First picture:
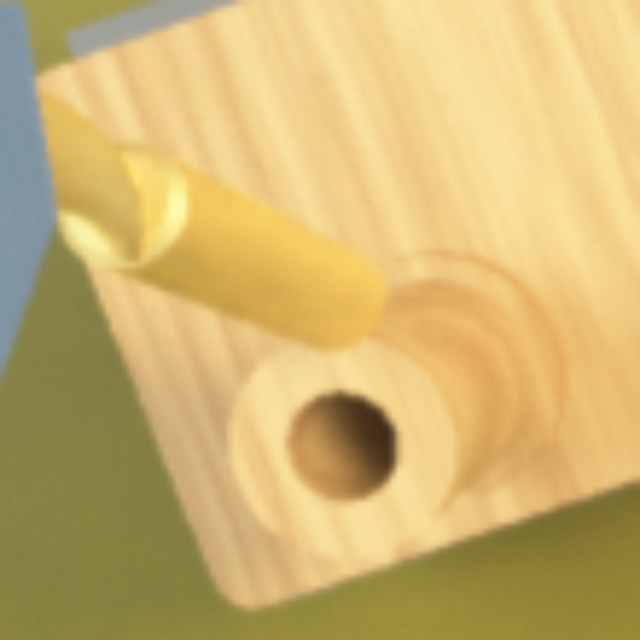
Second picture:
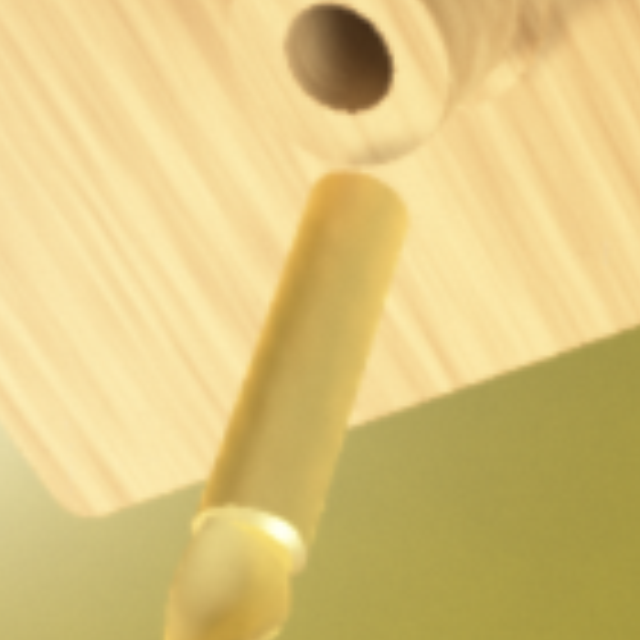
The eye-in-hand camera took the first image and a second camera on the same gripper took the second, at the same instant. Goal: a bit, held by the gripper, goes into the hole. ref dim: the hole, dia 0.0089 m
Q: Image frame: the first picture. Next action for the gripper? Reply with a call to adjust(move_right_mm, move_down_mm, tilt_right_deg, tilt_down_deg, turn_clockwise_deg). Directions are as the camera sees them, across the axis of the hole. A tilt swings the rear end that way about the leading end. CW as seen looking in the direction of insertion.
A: adjust(-0.4, 11.7, 1, 19, 0)
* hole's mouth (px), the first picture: (342,446)
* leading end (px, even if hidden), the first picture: (336,301)
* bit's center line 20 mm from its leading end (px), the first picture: (241,258)
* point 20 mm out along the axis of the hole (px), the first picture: (249,513)
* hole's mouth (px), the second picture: (339,58)
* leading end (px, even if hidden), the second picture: (361,204)
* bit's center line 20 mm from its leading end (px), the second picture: (309,362)
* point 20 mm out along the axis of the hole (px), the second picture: (255,130)
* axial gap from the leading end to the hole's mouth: 1 mm
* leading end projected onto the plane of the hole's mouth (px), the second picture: (366,199)
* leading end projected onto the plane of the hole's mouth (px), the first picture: (342,298)
